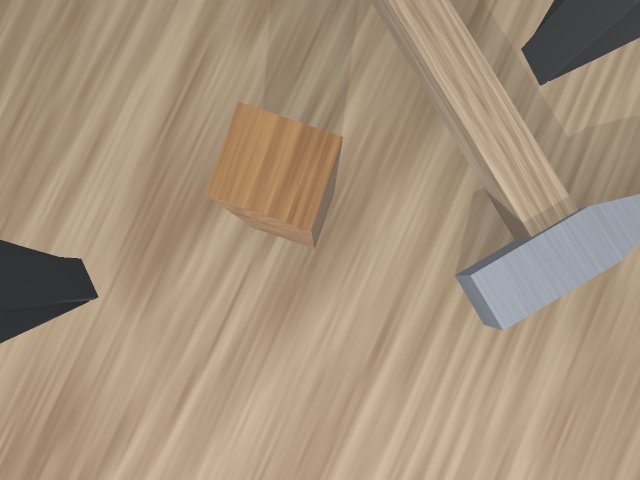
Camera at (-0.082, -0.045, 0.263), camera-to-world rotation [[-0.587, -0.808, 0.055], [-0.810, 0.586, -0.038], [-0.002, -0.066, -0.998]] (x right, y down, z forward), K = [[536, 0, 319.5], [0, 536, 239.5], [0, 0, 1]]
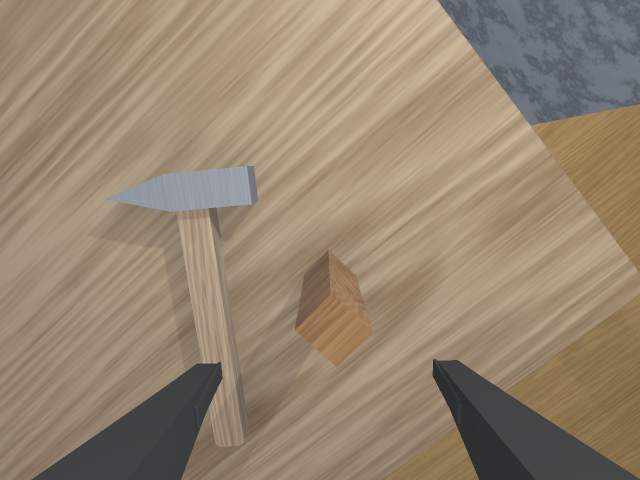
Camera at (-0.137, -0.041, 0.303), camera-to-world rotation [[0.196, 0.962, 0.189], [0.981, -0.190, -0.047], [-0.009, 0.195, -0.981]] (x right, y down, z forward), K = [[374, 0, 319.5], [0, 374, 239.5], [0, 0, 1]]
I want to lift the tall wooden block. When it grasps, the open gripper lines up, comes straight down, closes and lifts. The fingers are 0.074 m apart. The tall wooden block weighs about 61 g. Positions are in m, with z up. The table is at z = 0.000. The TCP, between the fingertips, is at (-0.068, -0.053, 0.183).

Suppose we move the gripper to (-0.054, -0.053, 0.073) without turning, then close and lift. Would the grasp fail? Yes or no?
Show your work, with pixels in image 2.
Open fingertips: (273, 299) and (387, 297)
Their height above the table: 0.073 m
Way in: clear.
The fingers overlap it by 0.038 m from their tips.
Width at the pads: 0.041 m
Once gripped, the pads press on it about 10° from head-on.
Weight: about 61 g
Center of mass: (331, 296), 0.005 m horizontally from the middle of where it's gripped
The pads can hold that.
Answer: No

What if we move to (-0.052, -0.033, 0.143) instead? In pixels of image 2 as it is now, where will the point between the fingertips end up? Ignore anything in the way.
(375, 346)

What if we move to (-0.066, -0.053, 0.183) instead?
(328, 374)

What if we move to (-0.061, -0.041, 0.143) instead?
(355, 331)

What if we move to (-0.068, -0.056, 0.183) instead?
(320, 370)

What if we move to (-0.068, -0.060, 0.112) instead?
(314, 300)

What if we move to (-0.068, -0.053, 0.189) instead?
(327, 379)

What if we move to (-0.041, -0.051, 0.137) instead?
(341, 368)

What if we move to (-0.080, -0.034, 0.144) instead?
(364, 291)
